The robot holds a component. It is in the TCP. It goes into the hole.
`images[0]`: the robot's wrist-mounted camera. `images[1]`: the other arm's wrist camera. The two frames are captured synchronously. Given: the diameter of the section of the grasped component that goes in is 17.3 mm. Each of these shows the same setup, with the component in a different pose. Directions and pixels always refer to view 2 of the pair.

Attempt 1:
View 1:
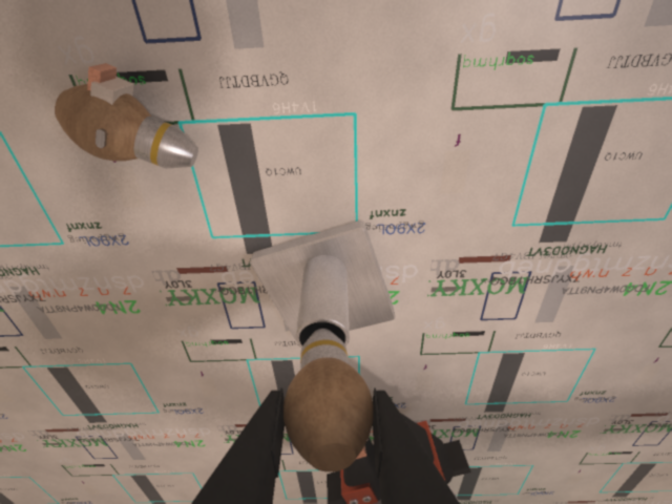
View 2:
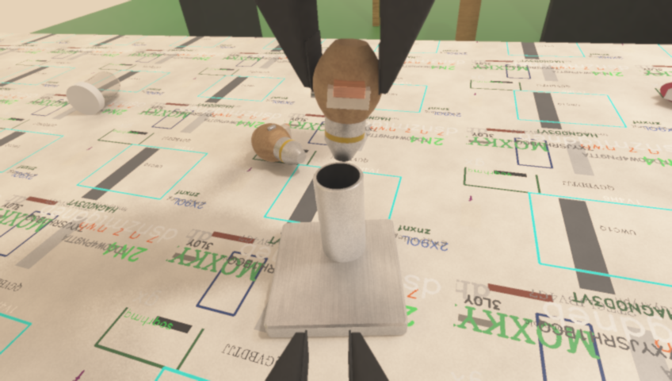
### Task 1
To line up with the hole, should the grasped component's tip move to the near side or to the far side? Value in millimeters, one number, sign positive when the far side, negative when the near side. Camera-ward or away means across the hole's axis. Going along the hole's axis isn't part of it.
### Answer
-6
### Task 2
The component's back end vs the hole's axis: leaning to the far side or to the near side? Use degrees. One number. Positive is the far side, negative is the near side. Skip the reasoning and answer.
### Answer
+4
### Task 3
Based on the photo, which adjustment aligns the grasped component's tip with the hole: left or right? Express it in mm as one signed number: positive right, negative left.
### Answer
-3
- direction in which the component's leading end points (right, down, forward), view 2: [-0.05, 0.82, 0.57]

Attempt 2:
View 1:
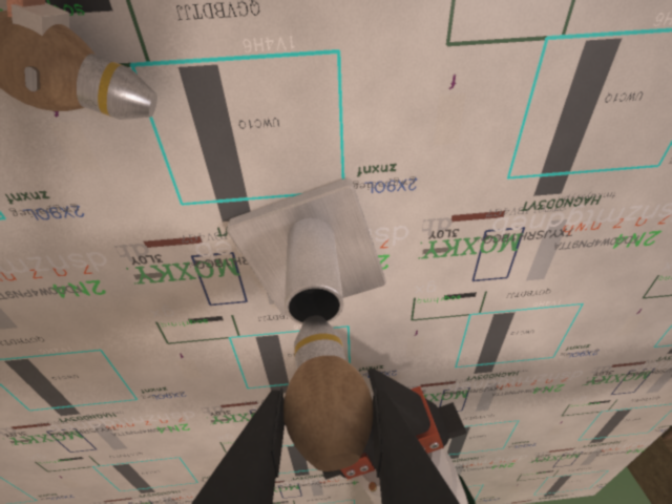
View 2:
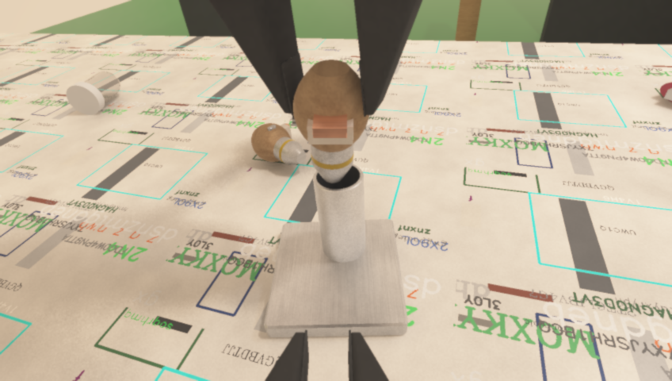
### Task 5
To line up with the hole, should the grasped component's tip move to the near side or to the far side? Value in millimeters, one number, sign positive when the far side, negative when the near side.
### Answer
+5
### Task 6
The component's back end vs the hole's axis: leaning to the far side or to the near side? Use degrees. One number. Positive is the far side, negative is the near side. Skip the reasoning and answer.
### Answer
-6
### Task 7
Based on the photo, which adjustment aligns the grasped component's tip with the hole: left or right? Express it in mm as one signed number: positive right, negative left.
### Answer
+2
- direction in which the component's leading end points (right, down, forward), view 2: [0.01, 0.71, 0.70]

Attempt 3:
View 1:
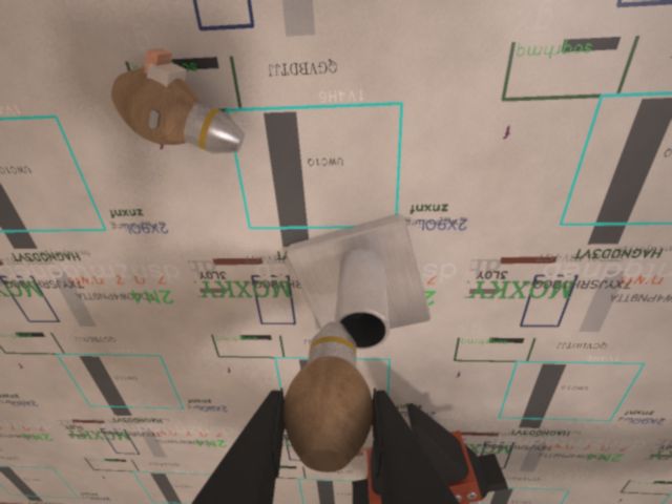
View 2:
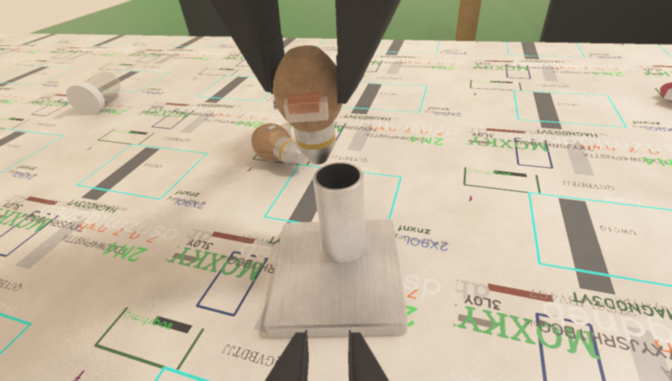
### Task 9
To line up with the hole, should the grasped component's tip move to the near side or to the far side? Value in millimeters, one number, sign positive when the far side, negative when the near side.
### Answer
-8
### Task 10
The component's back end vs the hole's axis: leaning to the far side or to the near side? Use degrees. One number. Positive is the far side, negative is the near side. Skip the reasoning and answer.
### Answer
-3
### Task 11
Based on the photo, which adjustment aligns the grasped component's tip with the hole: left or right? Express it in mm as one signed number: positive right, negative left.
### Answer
+8
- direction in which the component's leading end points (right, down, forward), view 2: [0.08, 0.75, 0.66]
